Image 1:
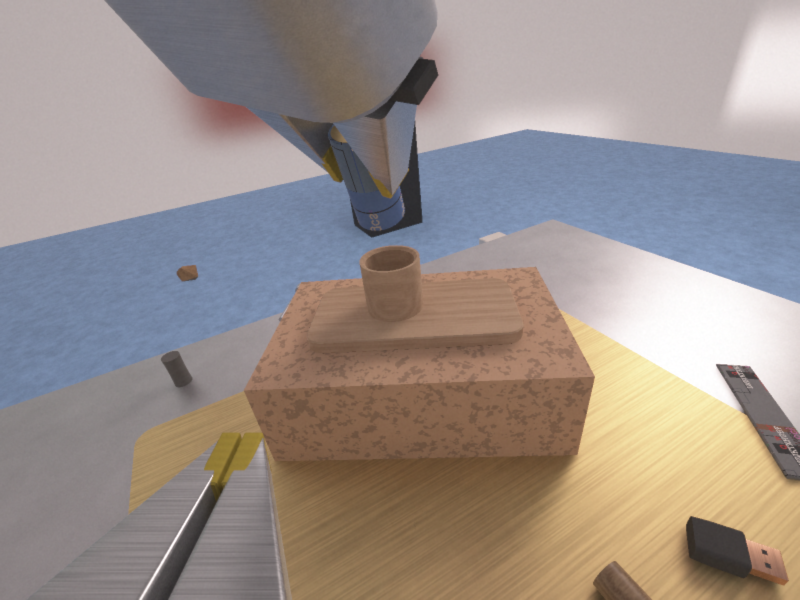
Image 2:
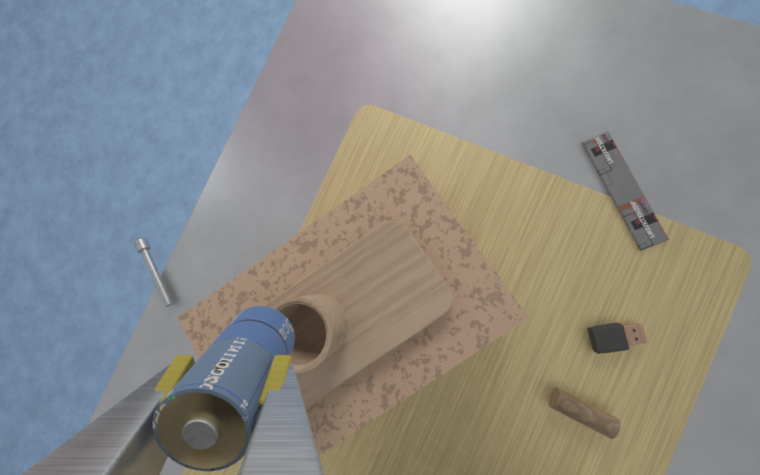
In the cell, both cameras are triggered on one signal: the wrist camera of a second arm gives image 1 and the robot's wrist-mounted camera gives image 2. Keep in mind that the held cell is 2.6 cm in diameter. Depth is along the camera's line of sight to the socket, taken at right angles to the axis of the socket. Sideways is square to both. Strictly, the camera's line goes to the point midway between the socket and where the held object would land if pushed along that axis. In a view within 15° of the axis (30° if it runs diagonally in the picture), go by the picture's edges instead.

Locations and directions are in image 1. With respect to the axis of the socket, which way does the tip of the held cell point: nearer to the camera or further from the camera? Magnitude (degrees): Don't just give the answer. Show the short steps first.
If it were straight, the held cell would be seen about 71° from end-on
It's seen about 51° from end-on
Its rear end leans 71 - 51 = 20° nearer to the camera, so its tip points further from the camera
=> further, 20°
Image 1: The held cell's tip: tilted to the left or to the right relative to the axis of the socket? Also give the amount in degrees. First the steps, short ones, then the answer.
Tip at [381, 214]
20 mm back along its center line: [372, 183]
If it were straight, that would be at [376, 176]
The difference has a component of 4.6 px to the left
At about 1.98 px/mm, that's 4.6 / 1.98 = 2.3 mm
Its rear end leans asin(2.3 / 20) = 7° that way, so its tip points to the right
=> right, 7°
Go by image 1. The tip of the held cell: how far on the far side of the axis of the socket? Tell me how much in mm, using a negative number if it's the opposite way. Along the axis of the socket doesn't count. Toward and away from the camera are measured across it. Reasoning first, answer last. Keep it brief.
Image 1: tip at [381, 214], socket at [389, 258]
Image 2: tip at [262, 335], socket at [296, 334]
Let g be the gap along the axis, d the offset away from image 1's camera, and s the offset to the right in image 1
s ≈ -1.3 mm
In image 1 it looks 23.8 mm out along the axis: 0.9 g + 0.43 d = 23.8
In image 2 it looks -4.8 mm across the axis (down is positive): -0.95 d - 0.31 s = -4.8
Solving: g = 23.8 mm, d = 5.5 mm
=> +5.5
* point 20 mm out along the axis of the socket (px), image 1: [385, 224]
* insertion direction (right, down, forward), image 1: [0.10, 0.84, 0.53]
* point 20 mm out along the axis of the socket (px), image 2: [277, 342]
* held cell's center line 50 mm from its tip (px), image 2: [201, 431]
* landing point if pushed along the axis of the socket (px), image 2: [286, 327]
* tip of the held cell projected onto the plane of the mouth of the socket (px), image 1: [386, 254]
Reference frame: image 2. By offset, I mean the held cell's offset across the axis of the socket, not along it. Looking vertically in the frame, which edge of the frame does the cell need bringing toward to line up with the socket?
The bottom edge
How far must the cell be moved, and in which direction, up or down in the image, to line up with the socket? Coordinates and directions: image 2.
4.7 mm down
